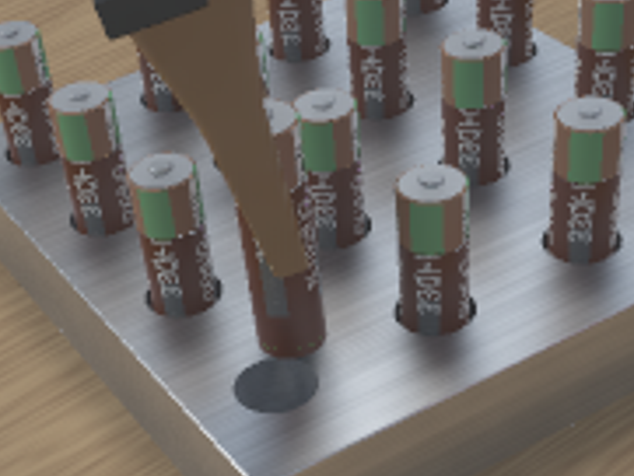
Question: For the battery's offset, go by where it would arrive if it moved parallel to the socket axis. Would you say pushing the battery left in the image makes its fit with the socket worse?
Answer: No
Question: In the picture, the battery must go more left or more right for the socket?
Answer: More left
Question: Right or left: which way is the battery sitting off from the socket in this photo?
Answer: right
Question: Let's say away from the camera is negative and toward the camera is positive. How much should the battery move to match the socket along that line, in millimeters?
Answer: +12.0 mm
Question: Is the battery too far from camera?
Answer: Yes
